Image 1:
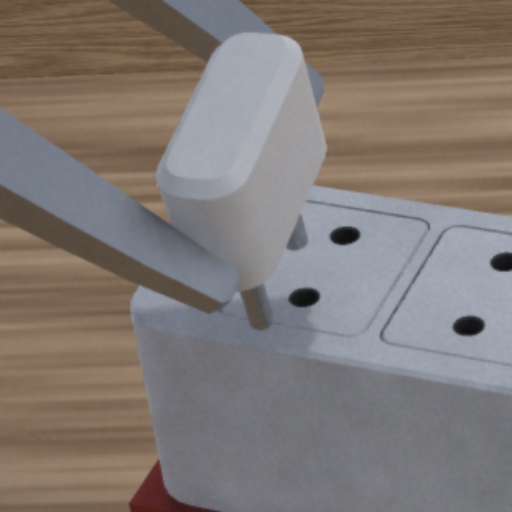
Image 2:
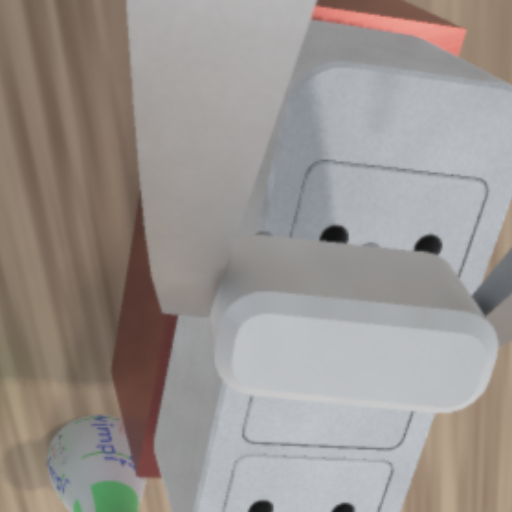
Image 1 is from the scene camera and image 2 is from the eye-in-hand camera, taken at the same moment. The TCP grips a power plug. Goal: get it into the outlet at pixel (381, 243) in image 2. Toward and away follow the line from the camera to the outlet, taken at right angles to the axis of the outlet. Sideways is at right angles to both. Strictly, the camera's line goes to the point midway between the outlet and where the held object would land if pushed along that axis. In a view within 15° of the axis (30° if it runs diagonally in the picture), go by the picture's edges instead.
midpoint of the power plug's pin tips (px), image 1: x=279, y=282
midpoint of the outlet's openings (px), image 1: x=325, y=266
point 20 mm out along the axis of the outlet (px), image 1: x=312, y=176
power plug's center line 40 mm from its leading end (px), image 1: x=231, y=120
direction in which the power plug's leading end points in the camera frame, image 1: [0.17, 0.66, 0.73]
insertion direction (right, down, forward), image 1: [0.09, 0.78, 0.62]
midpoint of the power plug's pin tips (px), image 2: x=316, y=247
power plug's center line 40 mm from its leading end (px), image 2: x=354, y=349
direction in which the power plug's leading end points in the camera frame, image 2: [0.01, -0.47, 0.88]
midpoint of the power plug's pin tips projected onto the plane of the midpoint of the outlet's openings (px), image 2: x=303, y=230
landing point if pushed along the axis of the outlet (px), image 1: x=285, y=317
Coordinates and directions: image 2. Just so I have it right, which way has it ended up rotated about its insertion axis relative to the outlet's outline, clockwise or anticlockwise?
Anticlockwise
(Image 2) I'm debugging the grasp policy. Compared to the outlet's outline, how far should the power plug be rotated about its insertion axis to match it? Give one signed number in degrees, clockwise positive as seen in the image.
3°
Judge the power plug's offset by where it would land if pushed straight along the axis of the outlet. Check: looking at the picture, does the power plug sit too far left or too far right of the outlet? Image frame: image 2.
Too far left
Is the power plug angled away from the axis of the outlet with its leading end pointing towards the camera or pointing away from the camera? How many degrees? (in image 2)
away, 8°
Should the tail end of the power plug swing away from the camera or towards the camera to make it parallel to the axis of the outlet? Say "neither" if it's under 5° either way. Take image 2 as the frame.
away
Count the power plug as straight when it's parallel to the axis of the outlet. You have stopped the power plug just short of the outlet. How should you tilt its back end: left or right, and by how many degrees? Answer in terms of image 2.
Right, 6°
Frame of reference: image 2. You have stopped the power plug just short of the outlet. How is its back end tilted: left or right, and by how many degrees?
Left, 6°
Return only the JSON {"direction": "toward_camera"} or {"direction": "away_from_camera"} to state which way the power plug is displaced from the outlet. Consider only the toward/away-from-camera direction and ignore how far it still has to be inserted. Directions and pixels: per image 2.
{"direction": "toward_camera"}
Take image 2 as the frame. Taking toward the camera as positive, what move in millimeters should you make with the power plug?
-12.9 mm
